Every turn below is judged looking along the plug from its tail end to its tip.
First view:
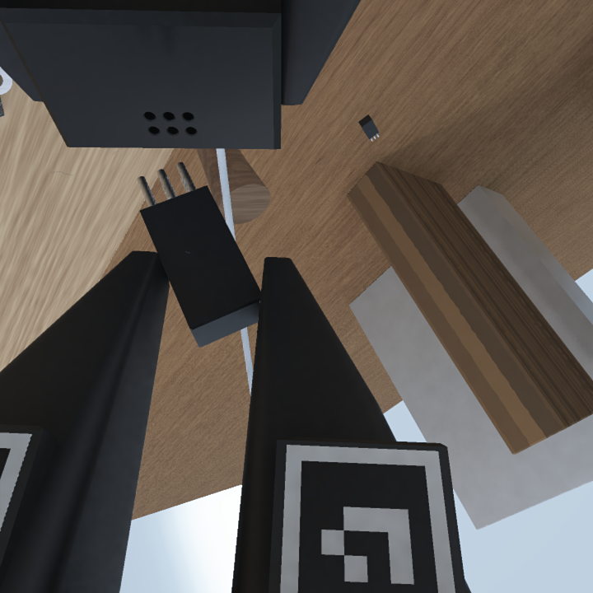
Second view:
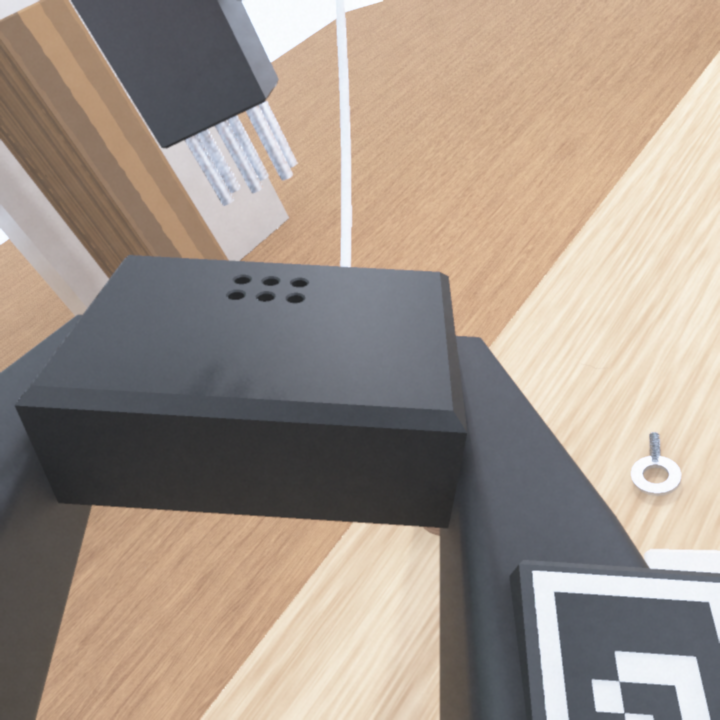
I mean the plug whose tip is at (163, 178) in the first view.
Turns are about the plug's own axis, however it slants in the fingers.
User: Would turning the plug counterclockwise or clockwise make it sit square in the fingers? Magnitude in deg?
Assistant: clockwise, 0.8°
